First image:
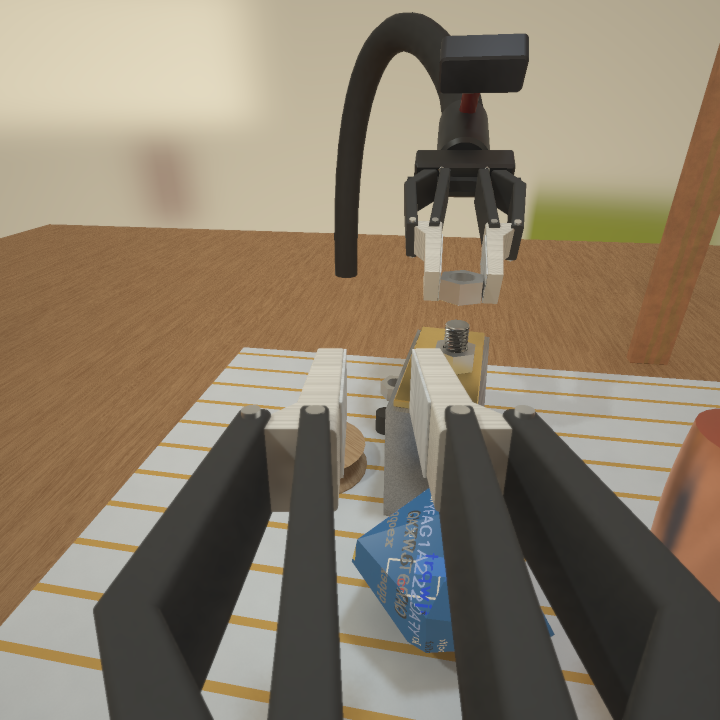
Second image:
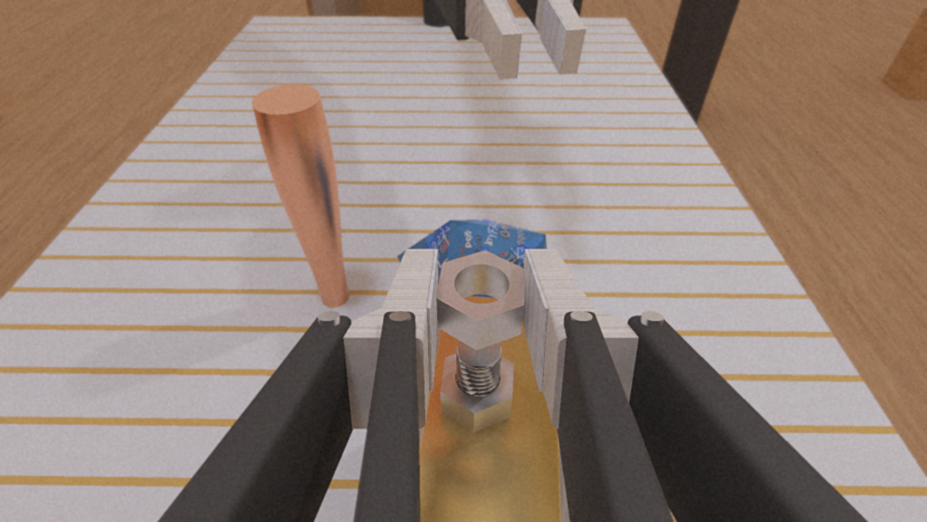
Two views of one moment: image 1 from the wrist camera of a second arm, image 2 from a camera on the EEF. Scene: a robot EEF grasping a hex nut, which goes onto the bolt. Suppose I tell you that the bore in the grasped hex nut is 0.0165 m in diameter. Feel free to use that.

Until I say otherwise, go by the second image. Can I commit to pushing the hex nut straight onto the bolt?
Yes. It's lined up and straight, so push it straight on.
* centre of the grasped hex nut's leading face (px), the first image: (460, 297)
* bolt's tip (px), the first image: (457, 324)
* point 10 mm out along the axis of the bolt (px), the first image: (459, 309)
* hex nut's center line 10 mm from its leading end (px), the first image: (461, 282)
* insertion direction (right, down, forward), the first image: [0.01, 0.88, 0.47]
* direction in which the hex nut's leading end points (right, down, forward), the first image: [0.01, 0.88, 0.48]
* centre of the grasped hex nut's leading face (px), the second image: (480, 313)
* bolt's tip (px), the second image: (479, 348)
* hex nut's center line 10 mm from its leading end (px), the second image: (481, 291)
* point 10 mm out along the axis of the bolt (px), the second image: (479, 330)
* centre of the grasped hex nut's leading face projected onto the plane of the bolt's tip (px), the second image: (479, 348)
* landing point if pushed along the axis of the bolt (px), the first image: (457, 324)
